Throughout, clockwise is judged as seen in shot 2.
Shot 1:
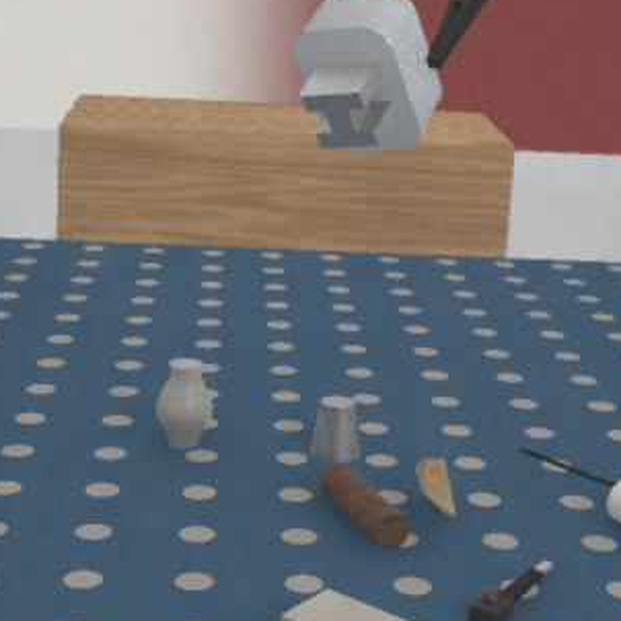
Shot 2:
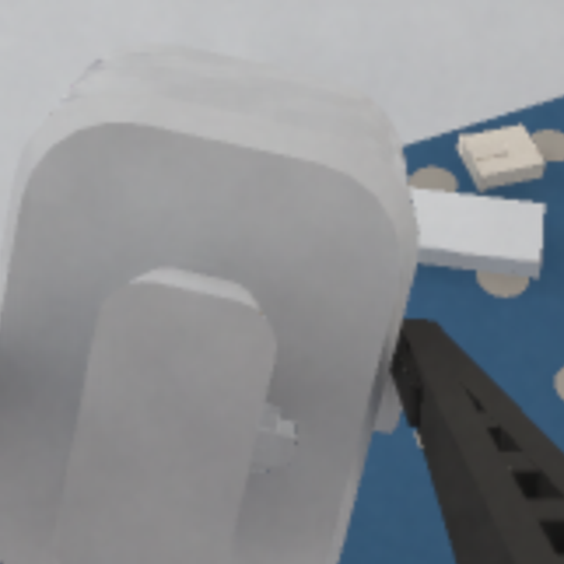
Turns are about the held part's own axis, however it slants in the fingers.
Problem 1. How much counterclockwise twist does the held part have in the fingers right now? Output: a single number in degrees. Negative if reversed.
-11.5
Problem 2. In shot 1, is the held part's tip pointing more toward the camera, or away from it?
toward
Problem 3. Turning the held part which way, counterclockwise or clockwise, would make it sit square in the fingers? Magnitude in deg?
counterclockwise, 11.5 degrees
